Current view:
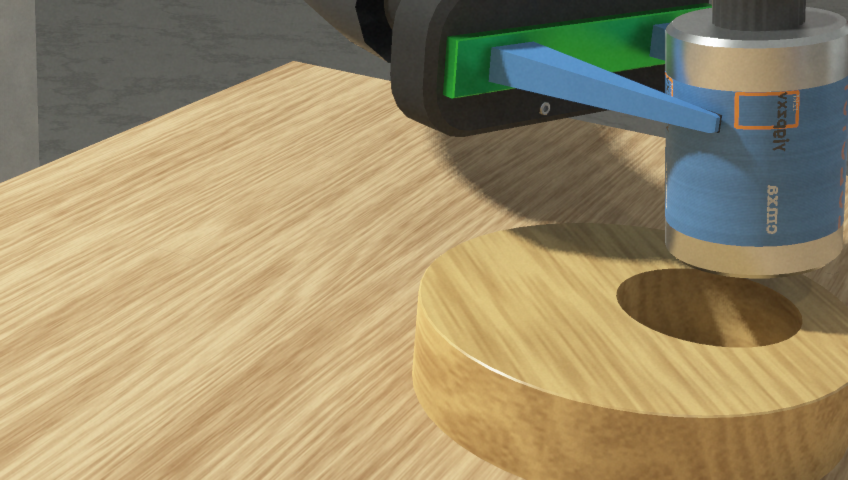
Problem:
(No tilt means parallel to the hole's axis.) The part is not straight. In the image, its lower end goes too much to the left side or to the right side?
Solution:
right
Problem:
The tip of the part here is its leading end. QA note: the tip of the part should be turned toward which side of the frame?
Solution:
Left
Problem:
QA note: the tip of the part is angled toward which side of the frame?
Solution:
Right
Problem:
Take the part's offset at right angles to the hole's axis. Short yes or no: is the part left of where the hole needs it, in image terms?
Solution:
No
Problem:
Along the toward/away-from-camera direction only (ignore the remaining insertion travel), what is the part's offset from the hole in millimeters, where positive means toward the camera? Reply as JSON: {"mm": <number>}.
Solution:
{"mm": -18.9}
